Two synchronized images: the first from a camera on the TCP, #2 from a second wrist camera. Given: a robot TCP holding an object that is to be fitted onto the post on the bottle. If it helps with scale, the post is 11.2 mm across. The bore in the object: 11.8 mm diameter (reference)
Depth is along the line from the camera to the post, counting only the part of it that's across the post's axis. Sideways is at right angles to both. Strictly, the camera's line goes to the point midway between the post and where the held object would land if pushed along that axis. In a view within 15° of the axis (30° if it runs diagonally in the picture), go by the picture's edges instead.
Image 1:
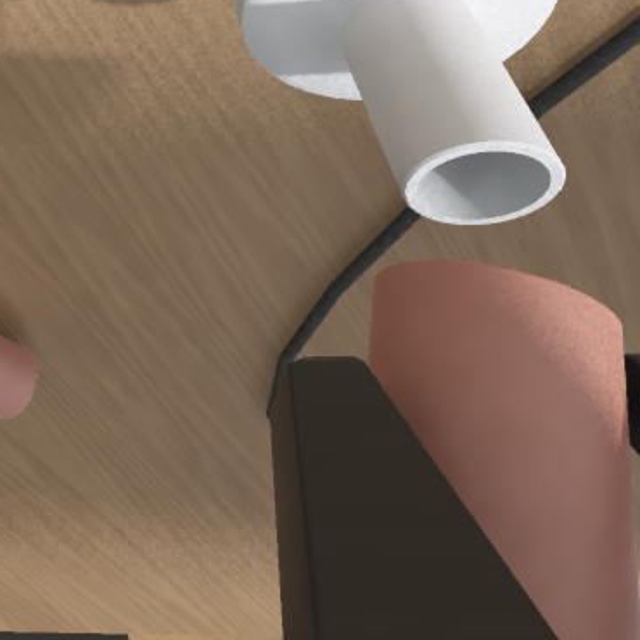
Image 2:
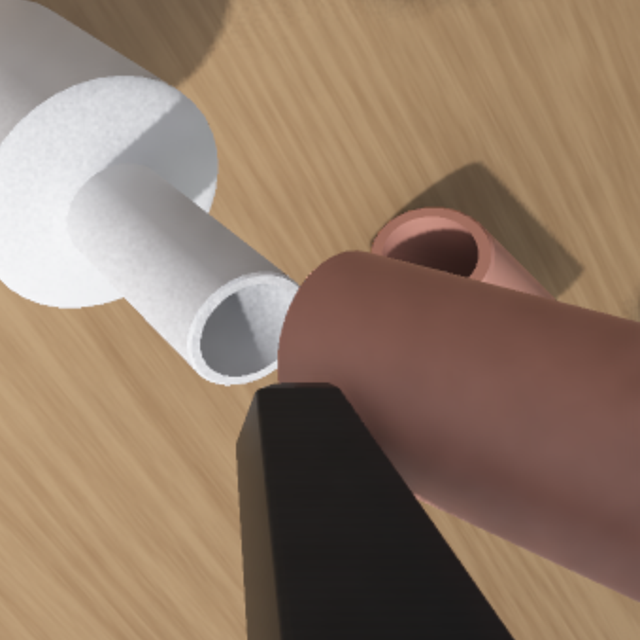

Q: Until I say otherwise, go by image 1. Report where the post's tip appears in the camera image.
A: (482, 186)
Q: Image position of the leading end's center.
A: (489, 303)
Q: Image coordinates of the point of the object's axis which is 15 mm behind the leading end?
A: (487, 502)
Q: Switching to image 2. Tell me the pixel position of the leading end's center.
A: (344, 351)
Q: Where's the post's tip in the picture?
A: (250, 330)
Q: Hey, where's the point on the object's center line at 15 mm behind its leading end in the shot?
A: (596, 441)
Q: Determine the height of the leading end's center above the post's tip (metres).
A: 0.0083 m
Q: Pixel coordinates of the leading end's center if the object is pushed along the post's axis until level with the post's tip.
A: (264, 285)
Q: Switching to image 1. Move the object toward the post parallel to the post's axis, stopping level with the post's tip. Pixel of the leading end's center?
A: (449, 215)
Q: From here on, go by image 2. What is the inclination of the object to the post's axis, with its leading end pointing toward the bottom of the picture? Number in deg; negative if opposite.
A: +20.9
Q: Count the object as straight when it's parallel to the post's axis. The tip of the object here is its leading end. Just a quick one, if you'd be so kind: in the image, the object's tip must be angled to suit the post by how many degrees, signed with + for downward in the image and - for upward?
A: -20.9°
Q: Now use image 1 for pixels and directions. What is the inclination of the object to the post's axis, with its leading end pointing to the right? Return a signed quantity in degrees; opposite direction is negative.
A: +20.4
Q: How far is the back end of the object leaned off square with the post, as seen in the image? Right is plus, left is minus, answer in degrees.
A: -20.4°
